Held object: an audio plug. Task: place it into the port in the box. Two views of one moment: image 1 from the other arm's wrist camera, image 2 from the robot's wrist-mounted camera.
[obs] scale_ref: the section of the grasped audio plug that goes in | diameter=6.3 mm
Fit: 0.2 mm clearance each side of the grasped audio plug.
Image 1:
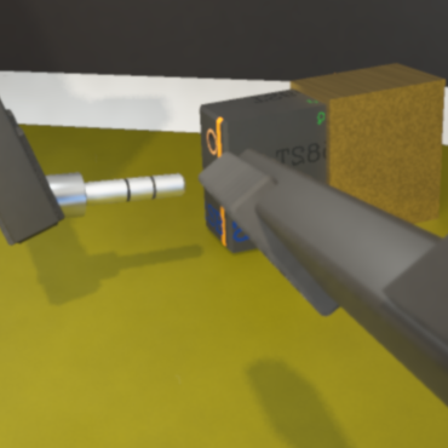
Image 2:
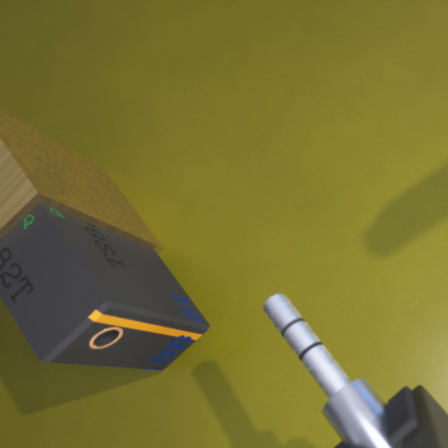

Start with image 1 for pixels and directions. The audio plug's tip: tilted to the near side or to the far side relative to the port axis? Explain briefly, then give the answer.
If it were straight, the audio plug would be seen about 73° from end-on
It's seen about 70° from end-on
Its back end leans 73 - 70 = 3° to the near side, so its tip points to the far side
Final answer: Far side
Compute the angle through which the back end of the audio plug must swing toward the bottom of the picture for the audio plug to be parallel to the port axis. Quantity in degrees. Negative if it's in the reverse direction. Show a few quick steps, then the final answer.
Tip at (182, 184)
30 mm back along its center line: (80, 194)
If it were straight, that would be at (81, 204)
The difference has a component of 9.4 px toward the top of the picture
At about 3.61 px/mm, that's 9.4 / 3.61 = 2.6 mm
Its back end leans asin(2.6 / 30) = 5° that way, so its tip points toward the bottom of the picture
Final answer: 5
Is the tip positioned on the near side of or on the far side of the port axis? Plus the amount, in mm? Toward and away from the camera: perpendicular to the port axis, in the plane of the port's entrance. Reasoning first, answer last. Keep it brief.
Image 1: tip at (182, 184), port at (212, 141)
Image 2: tip at (272, 300), port at (106, 338)
Let g be the gap along the axis, d the offset away from image 1's camera, and s the offset downward in image 1
s ≈ 11.5 mm
In image 1 it looks 10.3 mm out along the axis: 0.94 g + 0.34 d - 0.01 s = 10.3
In image 2 it looks 34.6 mm across the axis (right is positive): -0.61 d + 0.79 s = 34.6
Solving: g = 26.2 mm, d = -41.8 mm
Final answer: 41.8 mm to the near side
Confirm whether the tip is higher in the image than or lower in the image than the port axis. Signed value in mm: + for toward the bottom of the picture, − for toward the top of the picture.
11.5
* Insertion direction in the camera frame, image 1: [0.97, -0.17, 0.19]
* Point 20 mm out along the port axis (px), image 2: (144, 395)
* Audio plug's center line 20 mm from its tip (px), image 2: (319, 362)
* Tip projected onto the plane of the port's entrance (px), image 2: (212, 224)
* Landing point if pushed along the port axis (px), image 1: (267, 168)
